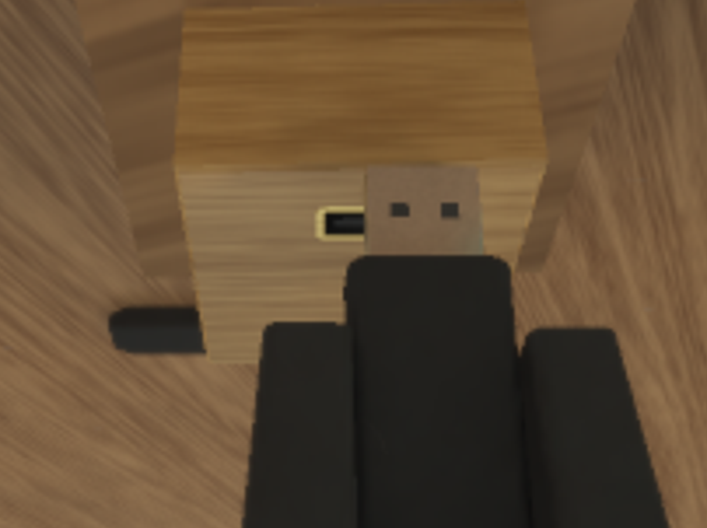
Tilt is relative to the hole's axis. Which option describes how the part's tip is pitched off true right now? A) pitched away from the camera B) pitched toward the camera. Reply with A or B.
B
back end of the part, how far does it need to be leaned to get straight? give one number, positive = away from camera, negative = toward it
-6.5°
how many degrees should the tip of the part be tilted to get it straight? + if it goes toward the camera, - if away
-6.5°
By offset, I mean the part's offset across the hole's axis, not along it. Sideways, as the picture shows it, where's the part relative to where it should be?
Too far right
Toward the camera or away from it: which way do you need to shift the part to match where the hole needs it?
Away
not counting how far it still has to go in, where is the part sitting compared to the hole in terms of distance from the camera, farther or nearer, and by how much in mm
nearer, 11.8 mm
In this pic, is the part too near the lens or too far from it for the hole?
Too near
